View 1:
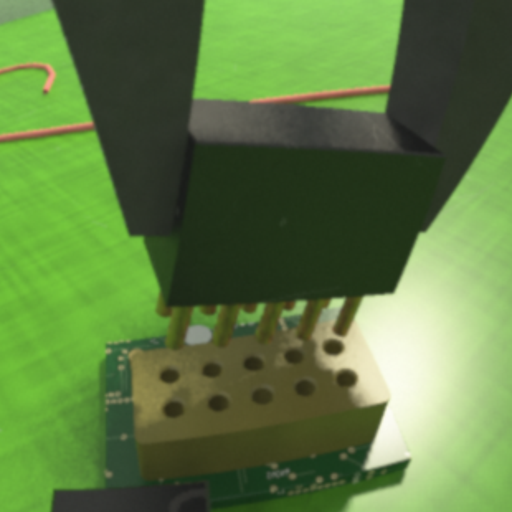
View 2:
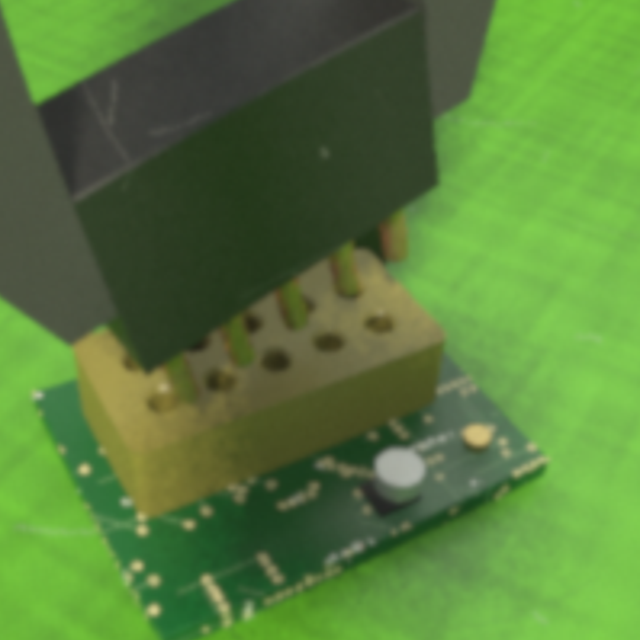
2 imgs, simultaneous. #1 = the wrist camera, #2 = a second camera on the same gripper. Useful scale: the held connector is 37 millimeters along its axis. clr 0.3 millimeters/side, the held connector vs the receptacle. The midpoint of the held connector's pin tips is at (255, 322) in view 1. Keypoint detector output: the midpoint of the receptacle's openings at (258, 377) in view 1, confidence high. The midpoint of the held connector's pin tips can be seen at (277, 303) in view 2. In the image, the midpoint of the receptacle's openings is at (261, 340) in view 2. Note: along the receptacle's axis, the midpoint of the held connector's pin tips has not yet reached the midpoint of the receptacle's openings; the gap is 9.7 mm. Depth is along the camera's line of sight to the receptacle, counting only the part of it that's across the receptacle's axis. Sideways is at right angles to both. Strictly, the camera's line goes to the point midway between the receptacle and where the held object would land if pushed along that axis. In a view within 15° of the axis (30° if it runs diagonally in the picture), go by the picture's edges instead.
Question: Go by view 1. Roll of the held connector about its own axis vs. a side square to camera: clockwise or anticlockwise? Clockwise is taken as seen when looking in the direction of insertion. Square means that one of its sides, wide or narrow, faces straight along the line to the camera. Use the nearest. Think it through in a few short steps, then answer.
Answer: Across its lower end, its midline runs from (160, 327) to (337, 316)
Square to the camera, that would run from (164, 292) to (346, 352)
So it's rolled about 33° anticlockwise
Answer: Anticlockwise
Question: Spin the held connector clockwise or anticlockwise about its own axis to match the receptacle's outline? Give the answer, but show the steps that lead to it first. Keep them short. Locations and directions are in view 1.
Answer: Across its lower end, its midline runs from (160, 327) to (337, 316)
Matched to the receptacle, that would run from (158, 319) to (341, 323)
So it's rolled about 7° anticlockwise
Answer: Clockwise
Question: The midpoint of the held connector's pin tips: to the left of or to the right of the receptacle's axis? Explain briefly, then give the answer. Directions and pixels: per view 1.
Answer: Lower end at (255, 322), receptacle at (258, 377)
Gap along the axis ≈ 9.7 mm
Pushed straight in, it lands at (253, 360)
Its miss has a component of 5.9 px to the left
Scale that way ≈ 5.32 px/mm
Offset = 5.9 / 5.32 = 1.1 mm
Answer: Left
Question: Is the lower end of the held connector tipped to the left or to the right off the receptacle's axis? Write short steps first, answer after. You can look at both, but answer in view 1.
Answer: Lower end at (255, 322)
30 mm back along its center line: (301, 165)
If it were straight, that would be at (256, 167)
The difference has a component of 45.9 px to the right
At about 6.66 px/mm, that's 45.9 / 6.66 = 6.9 mm
Its top leans asin(6.9 / 30) = 13° that way, so its lower end points to the left
Answer: Left
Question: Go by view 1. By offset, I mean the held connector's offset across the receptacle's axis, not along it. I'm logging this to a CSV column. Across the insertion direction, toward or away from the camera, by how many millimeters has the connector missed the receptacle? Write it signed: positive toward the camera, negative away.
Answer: -4.1
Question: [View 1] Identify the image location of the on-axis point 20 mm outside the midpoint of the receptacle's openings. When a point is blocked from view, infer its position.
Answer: (263, 292)
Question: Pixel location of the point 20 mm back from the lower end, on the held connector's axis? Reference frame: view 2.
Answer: (243, 182)
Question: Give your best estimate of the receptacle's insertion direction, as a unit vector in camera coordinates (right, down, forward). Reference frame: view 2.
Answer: [-0.18, 0.80, 0.57]
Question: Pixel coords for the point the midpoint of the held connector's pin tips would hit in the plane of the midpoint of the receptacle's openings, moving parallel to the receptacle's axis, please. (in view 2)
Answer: (276, 360)
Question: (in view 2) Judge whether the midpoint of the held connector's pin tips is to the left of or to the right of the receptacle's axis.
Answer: Right
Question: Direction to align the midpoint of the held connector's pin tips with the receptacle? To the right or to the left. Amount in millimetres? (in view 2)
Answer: 2.0 mm left
